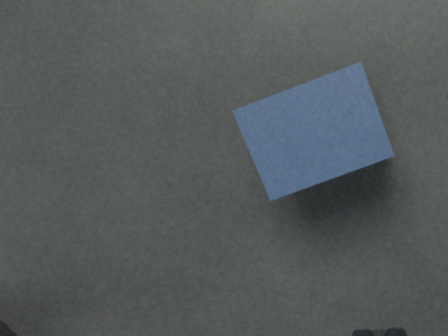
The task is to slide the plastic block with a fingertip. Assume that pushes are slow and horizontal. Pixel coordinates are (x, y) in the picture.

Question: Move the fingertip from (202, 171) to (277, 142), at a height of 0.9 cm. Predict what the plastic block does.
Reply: It slides along with almost no turn.
